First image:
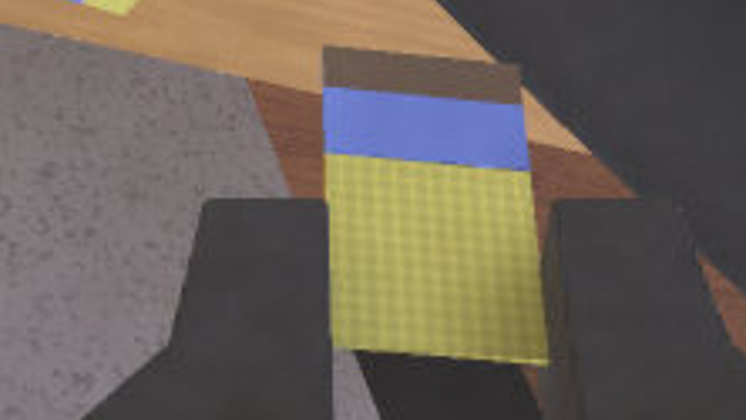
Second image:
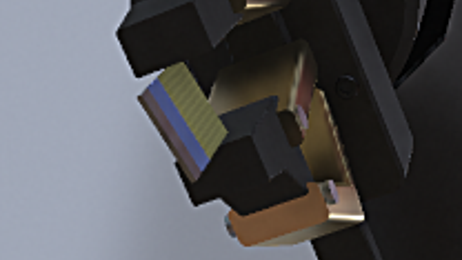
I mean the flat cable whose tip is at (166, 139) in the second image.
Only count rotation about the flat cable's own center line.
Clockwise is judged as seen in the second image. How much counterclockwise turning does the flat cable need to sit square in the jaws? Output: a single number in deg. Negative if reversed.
-9

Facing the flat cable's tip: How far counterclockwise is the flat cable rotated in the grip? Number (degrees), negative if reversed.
9

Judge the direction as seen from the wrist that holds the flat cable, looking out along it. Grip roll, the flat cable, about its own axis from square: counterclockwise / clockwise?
Clockwise
